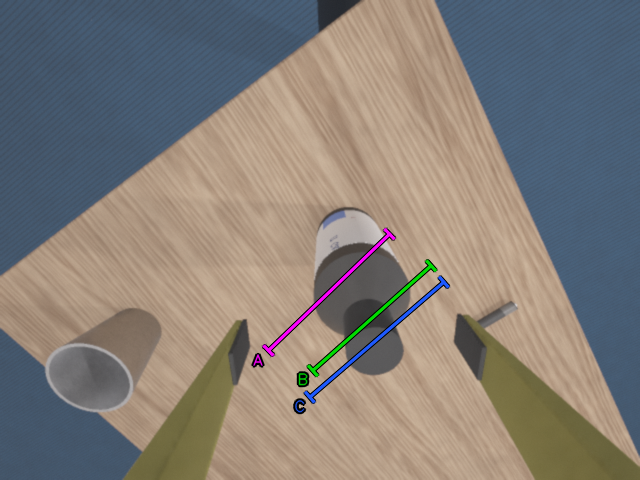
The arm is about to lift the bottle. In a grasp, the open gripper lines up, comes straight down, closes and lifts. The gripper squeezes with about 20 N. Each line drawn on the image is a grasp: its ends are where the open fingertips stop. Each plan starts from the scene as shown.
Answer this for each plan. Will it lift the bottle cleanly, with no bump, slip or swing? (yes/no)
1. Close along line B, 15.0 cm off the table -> yes
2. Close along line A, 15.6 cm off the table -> no
